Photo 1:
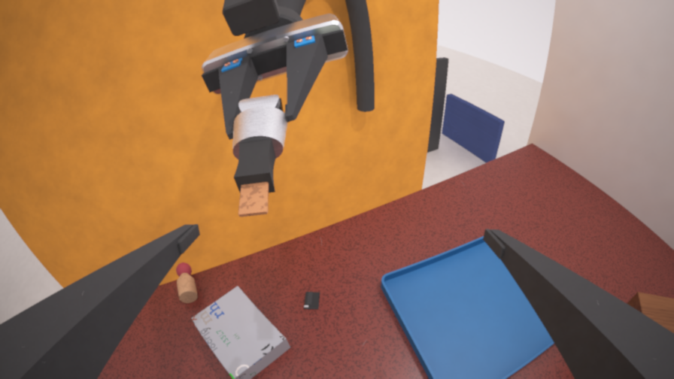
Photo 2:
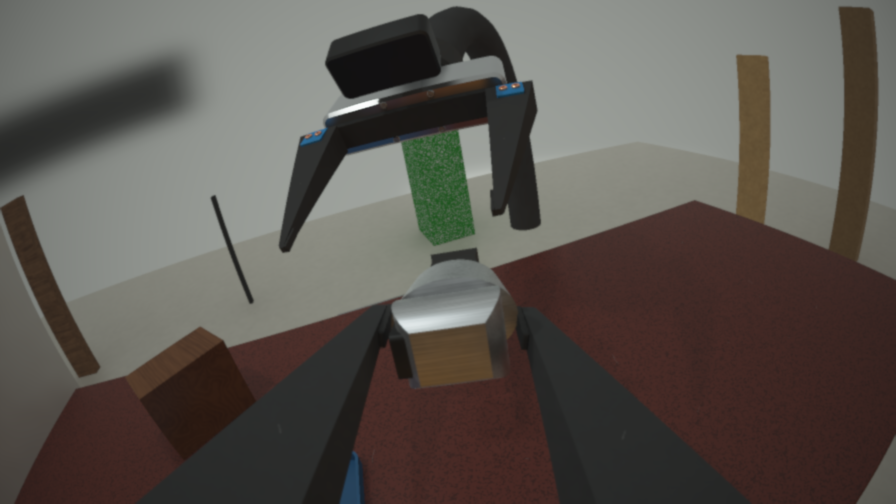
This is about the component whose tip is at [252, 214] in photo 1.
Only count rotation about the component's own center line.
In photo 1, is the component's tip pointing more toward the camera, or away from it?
toward
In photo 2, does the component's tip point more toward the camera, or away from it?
away
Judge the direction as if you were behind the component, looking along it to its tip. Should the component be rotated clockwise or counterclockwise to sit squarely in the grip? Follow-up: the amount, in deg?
10° clockwise
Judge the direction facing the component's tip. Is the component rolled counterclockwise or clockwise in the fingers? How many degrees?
10° clockwise
